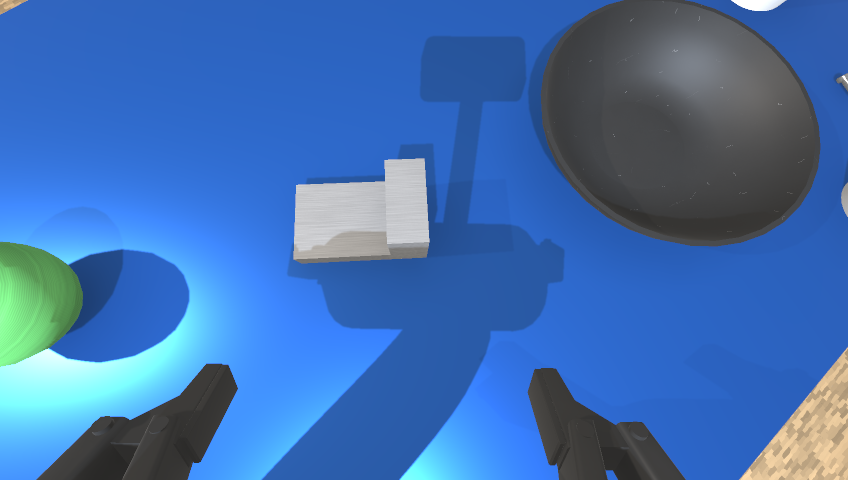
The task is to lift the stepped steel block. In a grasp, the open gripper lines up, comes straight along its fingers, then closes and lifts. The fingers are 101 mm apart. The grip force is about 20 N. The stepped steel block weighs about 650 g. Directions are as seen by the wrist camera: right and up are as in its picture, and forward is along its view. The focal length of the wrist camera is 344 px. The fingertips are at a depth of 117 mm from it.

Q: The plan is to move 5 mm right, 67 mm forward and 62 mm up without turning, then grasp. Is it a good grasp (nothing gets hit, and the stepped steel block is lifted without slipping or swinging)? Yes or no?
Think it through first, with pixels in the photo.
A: Open fingertips: (313, 211) and (501, 215)
Their height above the table: 39 mm
Way in: clear.
The fingers overlap it by 13 mm from their tips.
Width at the pads: 22 mm
Once gripped, the pads press on it about 5° from head-on.
Weight: about 650 g
Center of mass: (377, 217)
The pads can hold that.
Answer: Yes

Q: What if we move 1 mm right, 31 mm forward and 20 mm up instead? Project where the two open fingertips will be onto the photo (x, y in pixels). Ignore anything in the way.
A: (277, 300) and (510, 304)

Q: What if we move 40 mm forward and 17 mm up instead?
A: (283, 303) and (504, 307)
